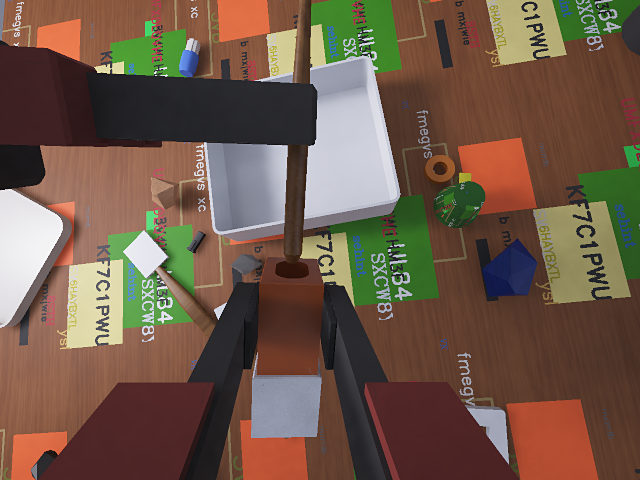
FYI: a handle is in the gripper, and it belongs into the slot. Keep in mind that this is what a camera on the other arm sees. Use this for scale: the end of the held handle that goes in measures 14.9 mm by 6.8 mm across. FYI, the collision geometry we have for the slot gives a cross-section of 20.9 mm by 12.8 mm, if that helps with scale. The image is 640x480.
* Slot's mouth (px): (292, 269)
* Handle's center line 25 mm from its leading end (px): (295, 192)
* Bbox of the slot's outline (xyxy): [275, 260, 309, 278]
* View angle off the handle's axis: 73 degrees
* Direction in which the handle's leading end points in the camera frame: [-0.07, 0.97, 0.23]
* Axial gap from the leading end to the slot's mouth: 4.8 mm
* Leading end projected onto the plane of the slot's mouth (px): (291, 271)
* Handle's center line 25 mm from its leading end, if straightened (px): (295, 192)
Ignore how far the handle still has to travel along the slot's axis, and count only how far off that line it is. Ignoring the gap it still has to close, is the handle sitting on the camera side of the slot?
Yes
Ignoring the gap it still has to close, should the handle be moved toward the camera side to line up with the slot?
No
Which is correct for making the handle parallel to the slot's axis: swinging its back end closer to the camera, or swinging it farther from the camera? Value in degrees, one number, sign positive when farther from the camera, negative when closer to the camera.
0
